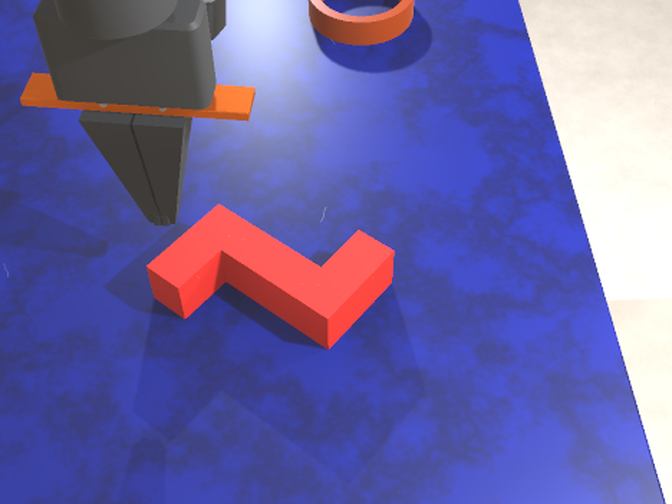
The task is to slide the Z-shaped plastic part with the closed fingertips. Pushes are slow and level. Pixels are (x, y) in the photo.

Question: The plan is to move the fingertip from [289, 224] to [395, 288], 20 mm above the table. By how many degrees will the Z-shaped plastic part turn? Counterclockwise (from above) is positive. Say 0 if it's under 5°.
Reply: -23
